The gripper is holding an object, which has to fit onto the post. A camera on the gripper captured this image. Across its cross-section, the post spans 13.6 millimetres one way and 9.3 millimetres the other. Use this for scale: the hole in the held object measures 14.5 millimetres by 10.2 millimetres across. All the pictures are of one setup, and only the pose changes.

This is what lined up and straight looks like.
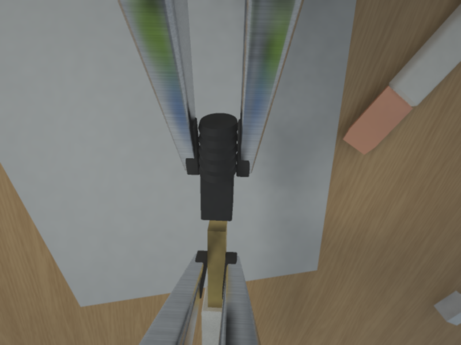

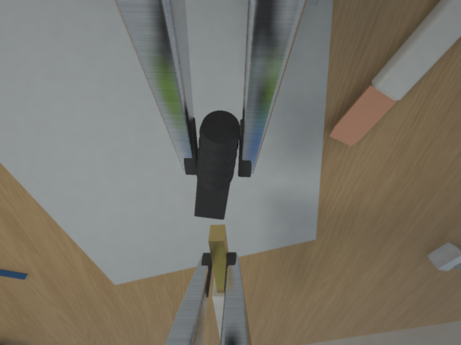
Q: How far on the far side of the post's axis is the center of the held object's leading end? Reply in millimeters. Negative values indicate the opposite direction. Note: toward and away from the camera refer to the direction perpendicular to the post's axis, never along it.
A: -9.3
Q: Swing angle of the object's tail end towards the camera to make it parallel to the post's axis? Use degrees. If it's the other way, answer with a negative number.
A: -3
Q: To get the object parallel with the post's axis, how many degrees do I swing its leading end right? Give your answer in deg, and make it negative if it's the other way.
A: 12
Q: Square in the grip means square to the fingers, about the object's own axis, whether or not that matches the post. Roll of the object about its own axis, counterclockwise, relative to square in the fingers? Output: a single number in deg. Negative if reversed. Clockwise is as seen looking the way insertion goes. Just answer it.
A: 1
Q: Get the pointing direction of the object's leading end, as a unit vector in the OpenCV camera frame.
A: [-0.13, 0.81, 0.57]
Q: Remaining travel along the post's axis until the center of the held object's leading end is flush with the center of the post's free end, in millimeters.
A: 29.9 mm

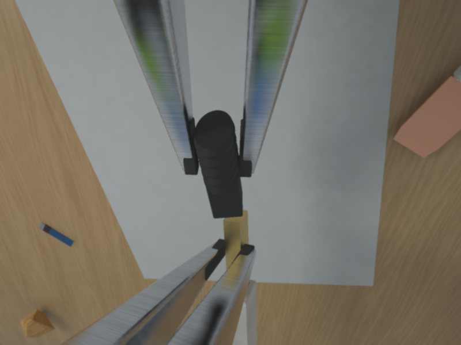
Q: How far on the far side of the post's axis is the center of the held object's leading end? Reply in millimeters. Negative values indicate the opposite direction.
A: -2.0
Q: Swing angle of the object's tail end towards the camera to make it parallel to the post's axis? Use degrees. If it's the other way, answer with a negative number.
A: -17
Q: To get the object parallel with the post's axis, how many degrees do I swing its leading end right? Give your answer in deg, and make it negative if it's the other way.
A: -5
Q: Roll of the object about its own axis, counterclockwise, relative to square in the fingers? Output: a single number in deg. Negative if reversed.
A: 2
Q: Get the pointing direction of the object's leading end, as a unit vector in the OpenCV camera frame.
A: [0.13, 0.77, 0.63]
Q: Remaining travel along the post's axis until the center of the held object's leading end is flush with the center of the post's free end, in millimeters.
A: 8.2 mm

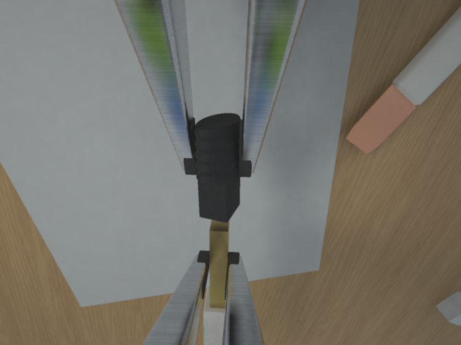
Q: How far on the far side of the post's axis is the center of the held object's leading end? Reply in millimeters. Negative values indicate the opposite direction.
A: 1.6
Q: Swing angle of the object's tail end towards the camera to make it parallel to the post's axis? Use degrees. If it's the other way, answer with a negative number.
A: -1
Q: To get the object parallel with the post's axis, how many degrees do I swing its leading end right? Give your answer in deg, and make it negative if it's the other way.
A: -1
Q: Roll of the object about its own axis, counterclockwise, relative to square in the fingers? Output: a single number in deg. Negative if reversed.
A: -18
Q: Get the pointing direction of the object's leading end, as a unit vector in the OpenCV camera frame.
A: [0.00, 0.91, 0.41]
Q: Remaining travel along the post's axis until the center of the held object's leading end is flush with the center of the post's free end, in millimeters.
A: 6.9 mm

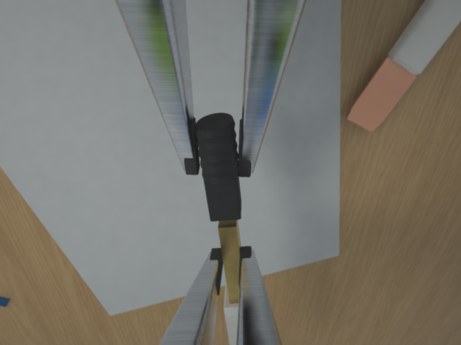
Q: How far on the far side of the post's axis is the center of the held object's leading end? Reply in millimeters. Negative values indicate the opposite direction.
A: 0.0
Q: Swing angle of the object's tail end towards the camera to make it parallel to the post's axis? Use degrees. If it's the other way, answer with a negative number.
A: 0
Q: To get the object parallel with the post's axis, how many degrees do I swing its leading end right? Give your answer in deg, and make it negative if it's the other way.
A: 0
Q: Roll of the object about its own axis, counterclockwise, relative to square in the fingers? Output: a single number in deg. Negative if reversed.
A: 0
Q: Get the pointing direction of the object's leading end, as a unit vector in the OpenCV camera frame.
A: [0.11, 0.91, 0.40]
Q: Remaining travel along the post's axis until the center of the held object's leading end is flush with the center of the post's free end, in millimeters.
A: 5.8 mm

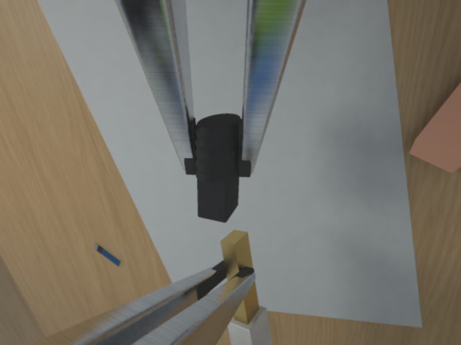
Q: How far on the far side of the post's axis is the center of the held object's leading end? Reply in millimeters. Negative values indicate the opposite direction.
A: -5.9
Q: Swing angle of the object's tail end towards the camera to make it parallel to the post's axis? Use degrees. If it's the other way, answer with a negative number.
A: -9
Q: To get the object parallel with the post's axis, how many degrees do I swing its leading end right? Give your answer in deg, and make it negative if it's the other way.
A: 9
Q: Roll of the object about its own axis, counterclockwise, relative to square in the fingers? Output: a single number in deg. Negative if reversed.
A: -17
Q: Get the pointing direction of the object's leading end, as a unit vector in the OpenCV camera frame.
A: [-0.03, 0.92, 0.39]
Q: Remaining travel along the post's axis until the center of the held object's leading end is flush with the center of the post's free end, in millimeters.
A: 19.1 mm

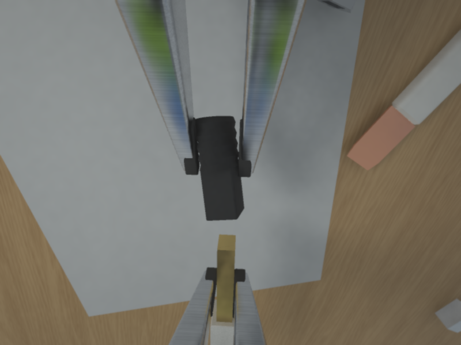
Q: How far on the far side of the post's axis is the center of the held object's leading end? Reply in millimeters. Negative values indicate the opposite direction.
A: -6.0
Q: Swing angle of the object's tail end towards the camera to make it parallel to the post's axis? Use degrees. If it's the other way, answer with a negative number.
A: 16
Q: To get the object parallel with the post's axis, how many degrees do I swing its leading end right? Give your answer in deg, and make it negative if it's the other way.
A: -8
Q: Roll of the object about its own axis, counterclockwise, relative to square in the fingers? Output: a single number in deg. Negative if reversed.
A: -11
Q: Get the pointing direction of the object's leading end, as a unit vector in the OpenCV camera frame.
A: [0.11, 0.99, 0.12]
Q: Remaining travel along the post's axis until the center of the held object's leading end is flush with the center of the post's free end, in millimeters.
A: 21.1 mm

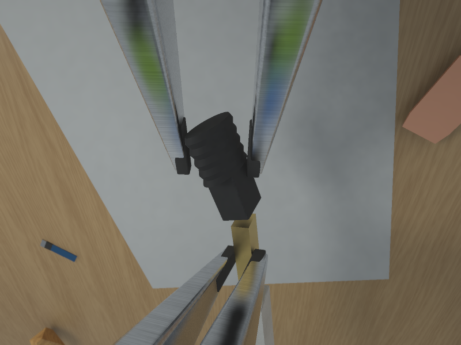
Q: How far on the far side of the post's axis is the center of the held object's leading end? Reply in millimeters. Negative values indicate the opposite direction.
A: -0.2
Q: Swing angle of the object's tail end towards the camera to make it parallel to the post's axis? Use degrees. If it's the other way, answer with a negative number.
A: 1
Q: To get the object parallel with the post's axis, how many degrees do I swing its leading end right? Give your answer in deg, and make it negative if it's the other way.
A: -14
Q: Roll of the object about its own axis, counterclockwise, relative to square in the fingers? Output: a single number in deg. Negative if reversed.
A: -23
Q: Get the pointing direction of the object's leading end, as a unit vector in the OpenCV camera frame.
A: [0.35, 0.86, 0.36]
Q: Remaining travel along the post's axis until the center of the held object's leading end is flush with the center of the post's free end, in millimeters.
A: 6.6 mm
